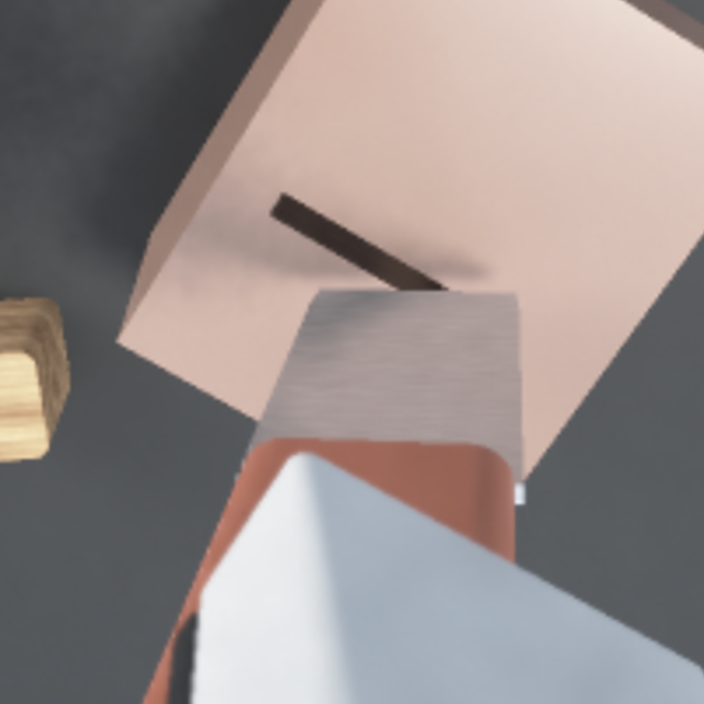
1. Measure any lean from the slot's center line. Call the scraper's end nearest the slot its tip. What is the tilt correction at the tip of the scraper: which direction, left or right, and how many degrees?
Left, 5°
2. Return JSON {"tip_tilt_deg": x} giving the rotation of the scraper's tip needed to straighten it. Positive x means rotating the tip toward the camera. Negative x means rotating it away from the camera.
{"tip_tilt_deg": 6}
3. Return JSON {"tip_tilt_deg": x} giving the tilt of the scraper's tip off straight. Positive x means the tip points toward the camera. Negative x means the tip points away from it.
{"tip_tilt_deg": -6}
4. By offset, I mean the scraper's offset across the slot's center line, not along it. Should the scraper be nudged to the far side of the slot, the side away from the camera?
No
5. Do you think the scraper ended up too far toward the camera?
No
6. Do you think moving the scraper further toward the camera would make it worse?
No
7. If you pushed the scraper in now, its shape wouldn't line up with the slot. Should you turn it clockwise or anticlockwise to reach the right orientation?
Turn it clockwise.
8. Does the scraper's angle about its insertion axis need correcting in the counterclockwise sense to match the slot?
No.
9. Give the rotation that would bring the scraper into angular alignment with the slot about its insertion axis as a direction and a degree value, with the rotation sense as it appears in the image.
clockwise 32 deg
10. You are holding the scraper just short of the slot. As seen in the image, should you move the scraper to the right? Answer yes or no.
No
